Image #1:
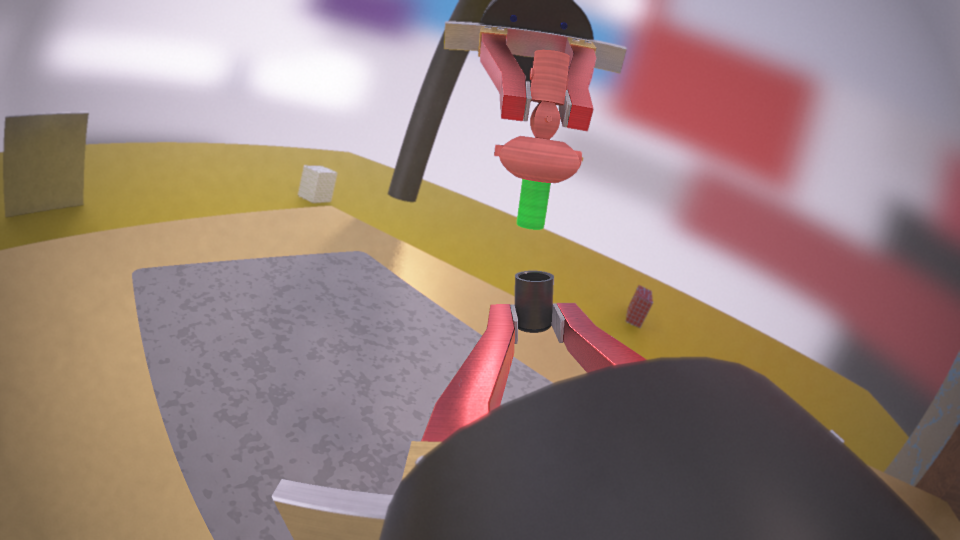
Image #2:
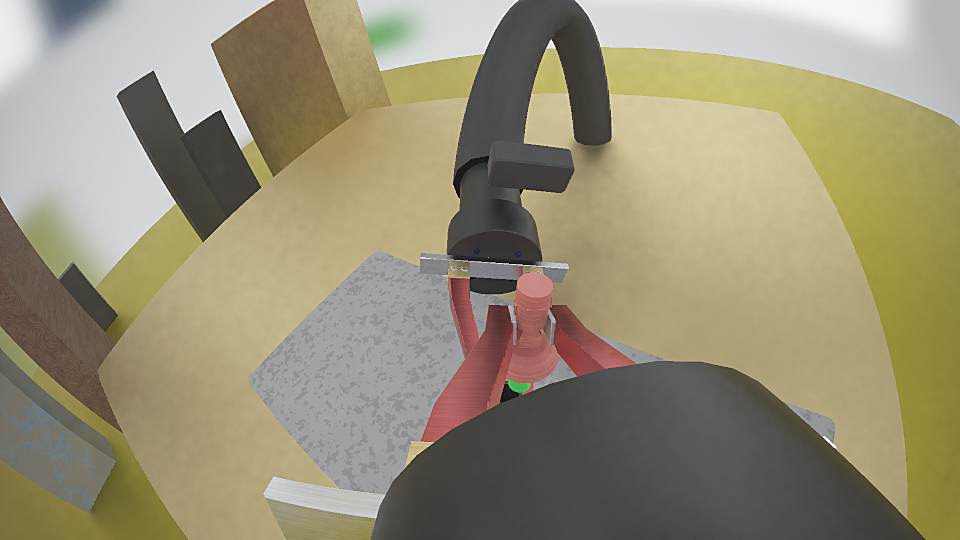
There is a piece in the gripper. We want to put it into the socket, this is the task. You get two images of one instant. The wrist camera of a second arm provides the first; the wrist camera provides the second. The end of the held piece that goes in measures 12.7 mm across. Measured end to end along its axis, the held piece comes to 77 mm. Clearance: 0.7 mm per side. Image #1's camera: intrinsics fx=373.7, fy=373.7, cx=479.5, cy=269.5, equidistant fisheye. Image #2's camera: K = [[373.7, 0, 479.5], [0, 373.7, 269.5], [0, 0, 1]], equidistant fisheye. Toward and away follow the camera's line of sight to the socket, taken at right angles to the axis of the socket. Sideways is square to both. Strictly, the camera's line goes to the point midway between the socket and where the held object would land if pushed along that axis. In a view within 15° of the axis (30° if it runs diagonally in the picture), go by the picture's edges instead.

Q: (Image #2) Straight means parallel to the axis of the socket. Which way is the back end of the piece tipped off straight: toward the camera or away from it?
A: The back end is tipped away from the camera.
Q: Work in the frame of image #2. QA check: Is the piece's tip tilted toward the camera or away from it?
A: The tip is tilted 2° toward the camera.
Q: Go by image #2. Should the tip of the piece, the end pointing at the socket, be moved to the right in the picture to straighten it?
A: No
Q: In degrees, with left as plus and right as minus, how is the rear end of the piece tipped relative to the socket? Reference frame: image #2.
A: +9°
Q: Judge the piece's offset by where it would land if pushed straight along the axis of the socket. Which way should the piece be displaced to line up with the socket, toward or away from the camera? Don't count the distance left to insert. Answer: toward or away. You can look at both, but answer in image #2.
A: away
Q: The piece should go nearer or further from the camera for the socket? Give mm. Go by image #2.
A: Further, 2.1 mm.
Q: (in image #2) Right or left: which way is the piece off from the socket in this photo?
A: It's off to the right.
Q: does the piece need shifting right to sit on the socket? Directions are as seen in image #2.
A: no
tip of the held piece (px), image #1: [530, 226]
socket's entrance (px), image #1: [534, 275]
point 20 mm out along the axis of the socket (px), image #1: [535, 232]
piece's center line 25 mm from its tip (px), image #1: [537, 170]
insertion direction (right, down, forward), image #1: [0.01, 0.96, 0.27]
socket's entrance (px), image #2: [507, 393]
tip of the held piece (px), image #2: [519, 383]
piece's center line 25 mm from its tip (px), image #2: [523, 357]
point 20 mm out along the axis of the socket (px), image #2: [514, 379]
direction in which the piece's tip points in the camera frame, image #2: [-0.01, 0.75, 0.66]
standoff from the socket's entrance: 22.1 mm
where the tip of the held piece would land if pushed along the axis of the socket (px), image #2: [511, 398]
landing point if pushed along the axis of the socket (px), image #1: [529, 273]
